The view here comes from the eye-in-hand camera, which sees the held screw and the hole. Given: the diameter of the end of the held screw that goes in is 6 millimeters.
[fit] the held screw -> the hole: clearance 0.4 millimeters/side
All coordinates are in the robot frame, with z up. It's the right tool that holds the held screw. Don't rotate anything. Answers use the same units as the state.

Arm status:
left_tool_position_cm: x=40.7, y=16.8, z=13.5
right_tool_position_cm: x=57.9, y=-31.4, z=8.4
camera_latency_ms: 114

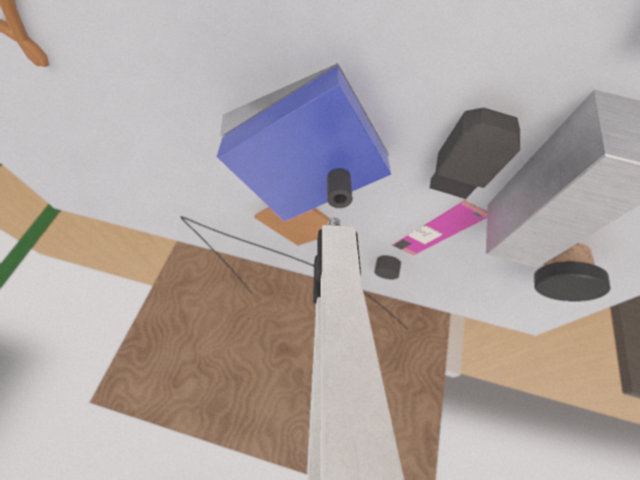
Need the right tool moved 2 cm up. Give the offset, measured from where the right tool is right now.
x=0.0, y=0.0, z=2.0
